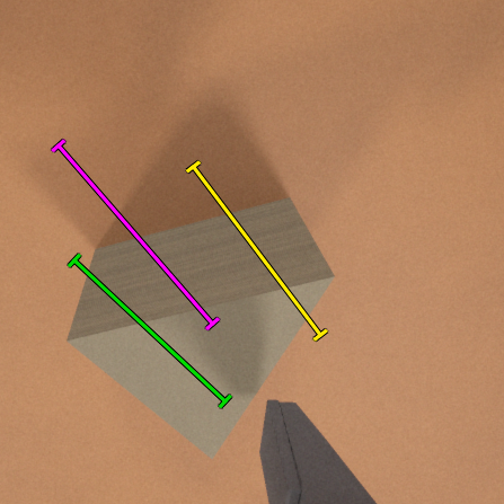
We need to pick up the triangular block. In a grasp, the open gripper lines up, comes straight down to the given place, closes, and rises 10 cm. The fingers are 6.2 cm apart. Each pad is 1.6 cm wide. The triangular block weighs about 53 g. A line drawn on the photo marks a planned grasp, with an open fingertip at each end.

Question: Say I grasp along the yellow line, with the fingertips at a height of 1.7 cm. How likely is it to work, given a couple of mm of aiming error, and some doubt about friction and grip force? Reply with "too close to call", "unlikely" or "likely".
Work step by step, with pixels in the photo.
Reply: Open fingertips: [193, 166] and [320, 335]
Way in: clear.
The fingers overlap it by 2.6 cm from their tips.
Width at the pads: 2.0 cm
Once gripped, the pads press on it about 25° from head-on.
Weight: about 53 g
Center of mass: [197, 310], 2.1 cm horizontally from the middle of where it's gripped
The pads can hold that.
Answer: likely
